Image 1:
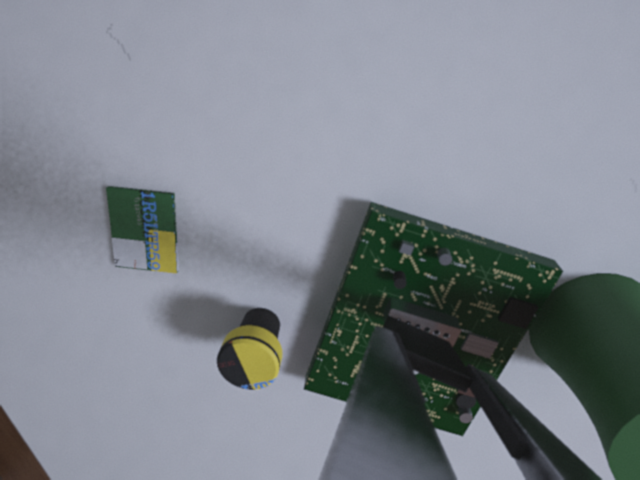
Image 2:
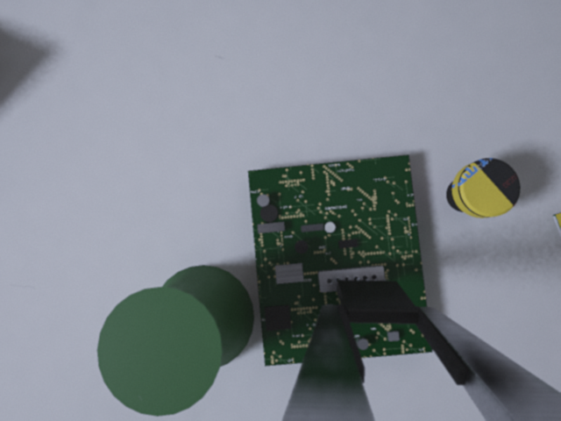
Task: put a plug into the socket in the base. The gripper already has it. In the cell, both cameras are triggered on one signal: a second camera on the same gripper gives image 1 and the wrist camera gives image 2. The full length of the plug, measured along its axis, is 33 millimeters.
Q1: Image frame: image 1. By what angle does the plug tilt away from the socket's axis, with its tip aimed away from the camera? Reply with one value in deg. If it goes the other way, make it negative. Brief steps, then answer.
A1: Tip at (412, 326)
30 mm back along its center line: (431, 365)
If it were straight, that would be at (421, 388)
The difference has a component of 19.2 px toward the camera
At about 2.82 px/mm, that's 19.2 / 2.82 = 6.8 mm
Its tail end leans asin(6.8 / 30) = 13° that way, so its tip points away from the camera
=> 13

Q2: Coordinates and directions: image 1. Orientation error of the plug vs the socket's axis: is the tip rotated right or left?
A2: left

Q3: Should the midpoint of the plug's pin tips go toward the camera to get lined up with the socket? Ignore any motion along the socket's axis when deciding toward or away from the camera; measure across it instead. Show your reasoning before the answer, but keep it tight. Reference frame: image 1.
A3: Tip at (412, 326), socket at (422, 328)
Gap along the axis ≈ 1.8 mm
Pushed straight in, it lands at (411, 323)
Its miss has a component of 5.8 px toward the camera
Scale that way ≈ 2.43 px/mm
Offset = 5.8 / 2.43 = 2.4 mm
=> no

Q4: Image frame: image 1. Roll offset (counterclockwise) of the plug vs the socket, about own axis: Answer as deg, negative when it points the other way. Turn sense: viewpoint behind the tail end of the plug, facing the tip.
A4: -7
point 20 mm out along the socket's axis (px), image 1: (429, 366)
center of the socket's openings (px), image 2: (351, 279)
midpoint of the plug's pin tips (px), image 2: (363, 279)
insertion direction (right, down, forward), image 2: [0.04, 0.08, 1.00]
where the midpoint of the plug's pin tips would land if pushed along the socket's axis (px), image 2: (362, 279)

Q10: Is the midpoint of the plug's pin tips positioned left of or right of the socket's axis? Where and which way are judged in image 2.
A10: right

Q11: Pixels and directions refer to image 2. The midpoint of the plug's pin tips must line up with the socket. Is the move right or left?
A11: left
